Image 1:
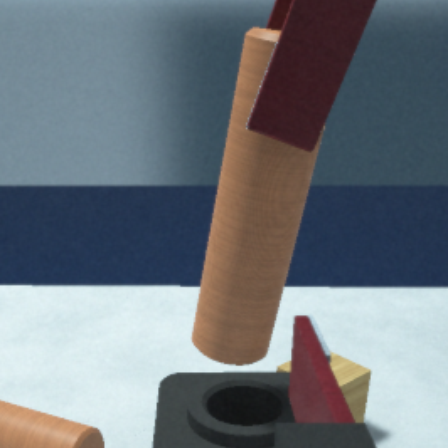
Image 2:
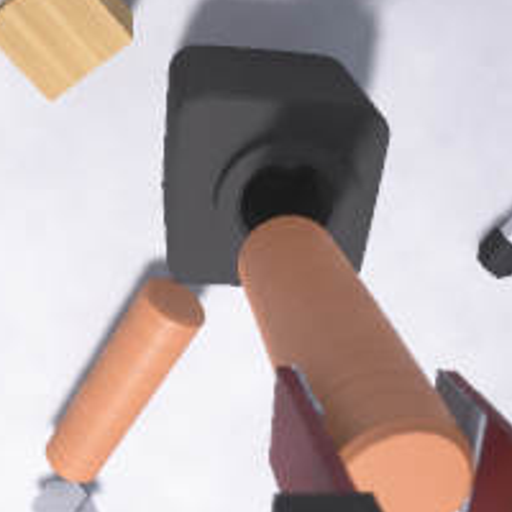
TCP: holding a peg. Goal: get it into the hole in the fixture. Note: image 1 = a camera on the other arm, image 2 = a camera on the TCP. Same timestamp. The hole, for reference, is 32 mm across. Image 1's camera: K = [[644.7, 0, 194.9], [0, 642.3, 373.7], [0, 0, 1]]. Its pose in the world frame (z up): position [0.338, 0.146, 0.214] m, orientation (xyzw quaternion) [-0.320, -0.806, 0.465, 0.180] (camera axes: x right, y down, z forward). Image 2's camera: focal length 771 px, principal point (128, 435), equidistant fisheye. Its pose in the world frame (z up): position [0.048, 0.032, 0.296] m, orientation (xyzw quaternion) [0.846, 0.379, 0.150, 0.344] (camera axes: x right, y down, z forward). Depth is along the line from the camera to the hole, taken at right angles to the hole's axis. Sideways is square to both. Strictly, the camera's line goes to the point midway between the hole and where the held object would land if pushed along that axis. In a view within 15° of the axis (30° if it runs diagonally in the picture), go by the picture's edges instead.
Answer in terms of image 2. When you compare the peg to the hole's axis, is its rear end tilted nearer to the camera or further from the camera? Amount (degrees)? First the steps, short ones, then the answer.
If it were straight, the peg would be seen about 33° from end-on
It's seen about 25° from end-on
Its rear end leans 33 - 25 = 8° nearer to the camera, so its tip points further from the camera
Answer: 8° nearer
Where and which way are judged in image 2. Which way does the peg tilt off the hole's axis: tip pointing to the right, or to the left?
left
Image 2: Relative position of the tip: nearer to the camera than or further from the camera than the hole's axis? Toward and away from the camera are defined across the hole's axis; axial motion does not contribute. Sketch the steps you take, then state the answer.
Image 2: tip at (286, 261), hole at (288, 207)
Image 1: tip at (228, 347), hole at (244, 401)
Let g be the gap along the axis, d the offset away from image 2's camera, and s the offset to the right in image 2
s ≈ -6.0 mm
In image 2 it looks 15.6 mm out along the axis: 0.49 g + 0.87 d + 0.02 s = 15.6
In image 1 it looks 21.5 mm out along the axis: 0.84 g - 0.26 d - 0.47 s = 21.5
Solving: g = 23.7 mm, d = 4.7 mm
Answer: further
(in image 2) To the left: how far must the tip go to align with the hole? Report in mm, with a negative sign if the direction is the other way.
-6.0
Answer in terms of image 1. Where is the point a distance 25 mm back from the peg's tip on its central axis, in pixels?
(240, 291)
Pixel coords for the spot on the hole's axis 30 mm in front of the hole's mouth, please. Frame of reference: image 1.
(246, 337)
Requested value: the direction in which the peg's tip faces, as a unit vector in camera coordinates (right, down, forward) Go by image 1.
[-0.16, 0.84, 0.51]
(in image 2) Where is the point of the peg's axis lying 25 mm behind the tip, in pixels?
(304, 294)
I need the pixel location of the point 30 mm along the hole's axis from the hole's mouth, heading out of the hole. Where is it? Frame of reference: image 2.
(305, 253)
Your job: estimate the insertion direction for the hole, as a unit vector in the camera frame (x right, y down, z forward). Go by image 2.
[0.01, -0.70, 0.72]
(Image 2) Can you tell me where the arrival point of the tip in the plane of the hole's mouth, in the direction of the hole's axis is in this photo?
(275, 225)
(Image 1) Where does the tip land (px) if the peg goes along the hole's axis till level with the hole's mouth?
(227, 397)
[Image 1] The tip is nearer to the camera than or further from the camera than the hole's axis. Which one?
further
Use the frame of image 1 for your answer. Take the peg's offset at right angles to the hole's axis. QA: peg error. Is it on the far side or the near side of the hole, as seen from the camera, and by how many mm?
Far side, 3.1 mm
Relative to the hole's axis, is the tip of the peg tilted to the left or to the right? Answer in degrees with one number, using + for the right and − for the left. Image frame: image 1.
-10
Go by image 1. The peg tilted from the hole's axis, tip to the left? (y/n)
yes
